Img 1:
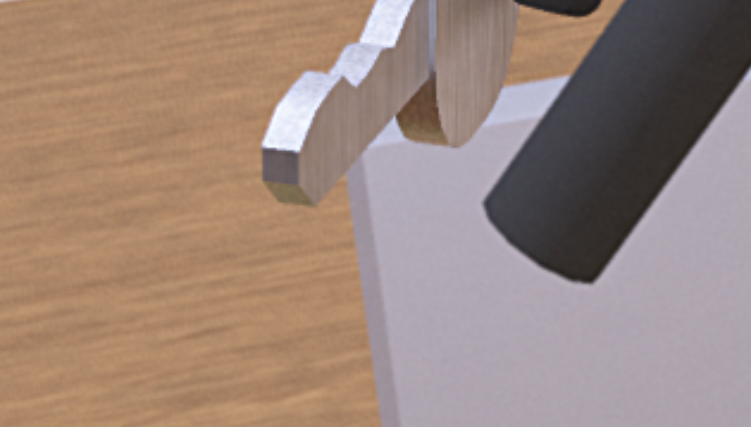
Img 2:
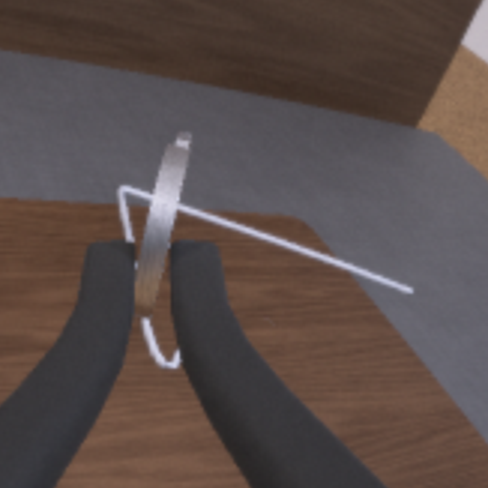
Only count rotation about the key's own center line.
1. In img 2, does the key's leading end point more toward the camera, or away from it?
Away
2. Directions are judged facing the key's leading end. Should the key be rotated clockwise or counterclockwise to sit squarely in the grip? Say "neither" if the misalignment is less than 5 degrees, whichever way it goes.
Clockwise
